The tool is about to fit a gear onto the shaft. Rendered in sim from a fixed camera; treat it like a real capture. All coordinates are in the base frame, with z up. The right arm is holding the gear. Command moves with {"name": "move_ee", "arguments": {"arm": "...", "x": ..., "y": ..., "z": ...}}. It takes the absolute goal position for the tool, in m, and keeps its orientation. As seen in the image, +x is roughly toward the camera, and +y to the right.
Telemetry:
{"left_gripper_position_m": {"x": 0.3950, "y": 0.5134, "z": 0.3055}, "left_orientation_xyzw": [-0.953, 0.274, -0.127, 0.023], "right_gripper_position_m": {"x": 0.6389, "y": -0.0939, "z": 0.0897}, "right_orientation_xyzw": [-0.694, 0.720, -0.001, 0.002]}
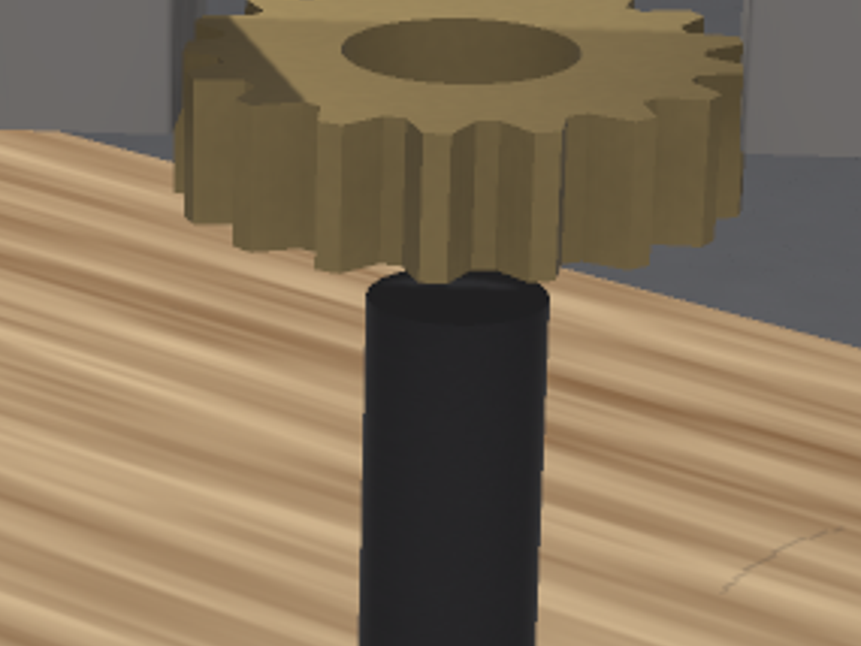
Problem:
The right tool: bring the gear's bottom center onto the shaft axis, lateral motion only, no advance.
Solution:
{"name": "move_ee", "arguments": {"arm": "right", "x": 0.6382, "y": -0.0937, "z": 0.0897}}
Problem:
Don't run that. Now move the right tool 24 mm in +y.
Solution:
{"name": "move_ee", "arguments": {"arm": "right", "x": 0.6389, "y": -0.0699, "z": 0.0897}}
